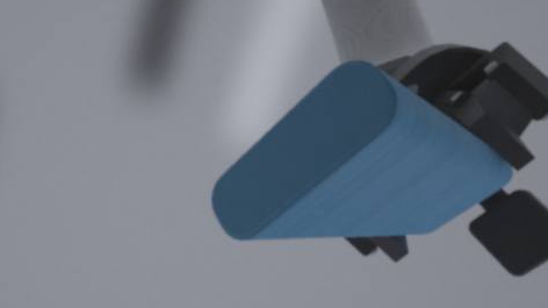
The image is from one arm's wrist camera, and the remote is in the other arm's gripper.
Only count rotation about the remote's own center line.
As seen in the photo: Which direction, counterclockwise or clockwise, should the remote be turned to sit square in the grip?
Counterclockwise
